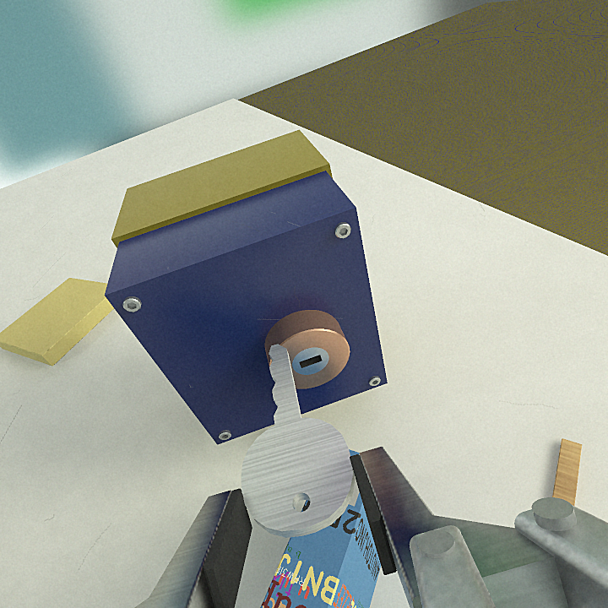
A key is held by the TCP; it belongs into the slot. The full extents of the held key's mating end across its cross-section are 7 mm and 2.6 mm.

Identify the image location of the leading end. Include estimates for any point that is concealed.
(275, 347)
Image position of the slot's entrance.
(310, 361)
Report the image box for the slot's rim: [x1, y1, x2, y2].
[298, 354, 322, 368]
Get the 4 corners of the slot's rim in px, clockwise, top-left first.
(298, 362), (320, 354), (322, 360), (301, 368)
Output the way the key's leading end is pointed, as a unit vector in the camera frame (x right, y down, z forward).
[-0.18, -0.61, 0.77]
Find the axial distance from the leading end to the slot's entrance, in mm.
1.6
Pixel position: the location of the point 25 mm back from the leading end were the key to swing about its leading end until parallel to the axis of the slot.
(292, 410)
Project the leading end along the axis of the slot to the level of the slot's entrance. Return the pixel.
(274, 344)
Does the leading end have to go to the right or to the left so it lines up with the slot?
Right
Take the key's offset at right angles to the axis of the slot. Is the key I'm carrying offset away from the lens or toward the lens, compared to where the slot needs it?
It's offset toward the lens.
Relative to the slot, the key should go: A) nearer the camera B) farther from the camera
B
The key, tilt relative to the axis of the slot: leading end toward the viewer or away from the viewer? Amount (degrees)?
0°
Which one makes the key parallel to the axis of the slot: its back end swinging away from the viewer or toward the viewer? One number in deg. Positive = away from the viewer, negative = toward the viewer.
0
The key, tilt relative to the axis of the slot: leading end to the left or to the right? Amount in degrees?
3° right
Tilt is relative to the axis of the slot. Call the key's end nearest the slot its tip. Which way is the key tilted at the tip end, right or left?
Right
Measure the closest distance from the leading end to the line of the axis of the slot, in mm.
16.1
